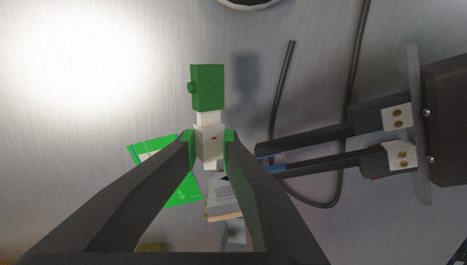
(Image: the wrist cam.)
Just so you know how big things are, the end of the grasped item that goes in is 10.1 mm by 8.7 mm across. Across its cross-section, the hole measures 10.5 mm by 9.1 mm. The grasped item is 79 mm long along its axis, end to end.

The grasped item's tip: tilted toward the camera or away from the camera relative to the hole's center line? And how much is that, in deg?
Toward, 2°
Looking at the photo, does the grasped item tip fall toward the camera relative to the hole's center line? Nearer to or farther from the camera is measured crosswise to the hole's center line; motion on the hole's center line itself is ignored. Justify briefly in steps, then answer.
Tip at (210, 168), hole at (226, 177)
Gap along the axis ≈ 19.2 mm
Pushed straight in, it lands at (216, 187)
Its miss has a component of 5.7 px toward the camera
Scale that way ≈ 0.68 px/mm
Offset = 5.7 / 0.68 = 8.4 mm
So: Yes
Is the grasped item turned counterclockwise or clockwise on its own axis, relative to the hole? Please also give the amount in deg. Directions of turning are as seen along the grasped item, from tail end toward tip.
Can't tell exactly from this view: somewhere between 13° counterclockwise and 49° counterclockwise. I'd look again from closer, or from another side.
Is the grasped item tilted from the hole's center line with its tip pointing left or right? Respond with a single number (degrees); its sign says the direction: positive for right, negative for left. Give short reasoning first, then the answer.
Tip at (210, 168)
50 mm back along its center line: (208, 106)
If it were straight, that would be at (192, 110)
The difference has a component of 16.6 px right
At about 1.4 px/mm, that's 16.6 / 1.4 = 11.9 mm
Its tail end leans asin(11.9 / 50) = 14° that way, so its tip points left
So: -14
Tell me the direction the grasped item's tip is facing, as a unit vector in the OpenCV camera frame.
[0.00, 0.94, 0.34]
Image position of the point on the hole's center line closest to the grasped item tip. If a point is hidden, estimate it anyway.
(220, 159)
